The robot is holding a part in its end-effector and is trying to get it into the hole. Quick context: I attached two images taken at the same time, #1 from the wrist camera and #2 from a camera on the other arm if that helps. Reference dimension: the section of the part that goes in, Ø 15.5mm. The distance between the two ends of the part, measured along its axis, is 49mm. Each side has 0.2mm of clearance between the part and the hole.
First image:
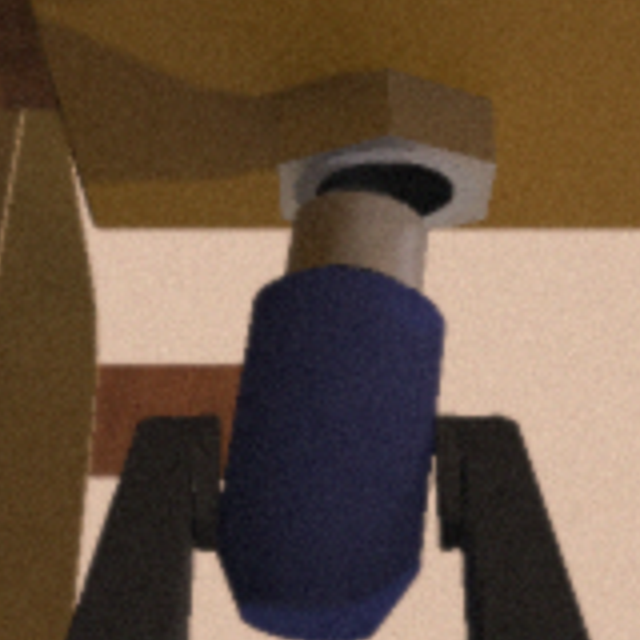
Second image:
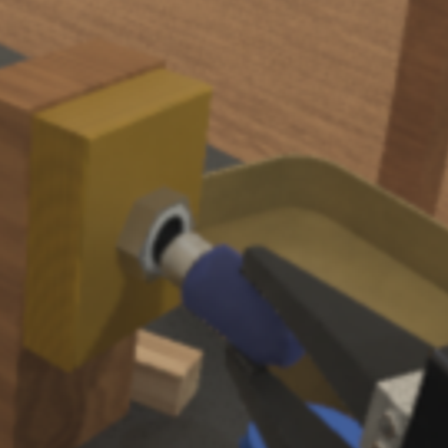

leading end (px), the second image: x=173, y=251
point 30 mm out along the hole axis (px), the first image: x=389, y=443
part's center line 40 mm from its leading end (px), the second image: x=274, y=327
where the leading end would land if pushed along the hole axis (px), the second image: x=166, y=248
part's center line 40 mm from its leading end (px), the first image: x=318, y=540
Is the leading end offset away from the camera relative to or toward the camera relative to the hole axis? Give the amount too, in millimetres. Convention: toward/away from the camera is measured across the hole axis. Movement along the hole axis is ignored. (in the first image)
toward, 0.2 mm
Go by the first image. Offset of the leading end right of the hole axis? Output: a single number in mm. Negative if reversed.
-2.6
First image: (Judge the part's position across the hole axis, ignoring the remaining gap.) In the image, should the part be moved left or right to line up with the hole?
Right
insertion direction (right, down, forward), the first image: [0.00, -0.91, 0.42]
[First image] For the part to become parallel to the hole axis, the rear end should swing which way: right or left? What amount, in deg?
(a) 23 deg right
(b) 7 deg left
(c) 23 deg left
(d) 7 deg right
d
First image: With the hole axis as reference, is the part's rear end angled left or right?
left
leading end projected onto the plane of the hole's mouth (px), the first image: x=362, y=192
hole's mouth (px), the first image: x=385, y=192
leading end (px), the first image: x=362, y=212
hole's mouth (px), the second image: x=167, y=240
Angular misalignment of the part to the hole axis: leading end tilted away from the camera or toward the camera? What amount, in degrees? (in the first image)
away, 7 deg
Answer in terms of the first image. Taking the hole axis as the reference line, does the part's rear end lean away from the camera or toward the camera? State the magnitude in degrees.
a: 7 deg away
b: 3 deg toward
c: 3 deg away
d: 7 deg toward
d
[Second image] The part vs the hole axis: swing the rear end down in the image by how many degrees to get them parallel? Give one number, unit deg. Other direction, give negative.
-10
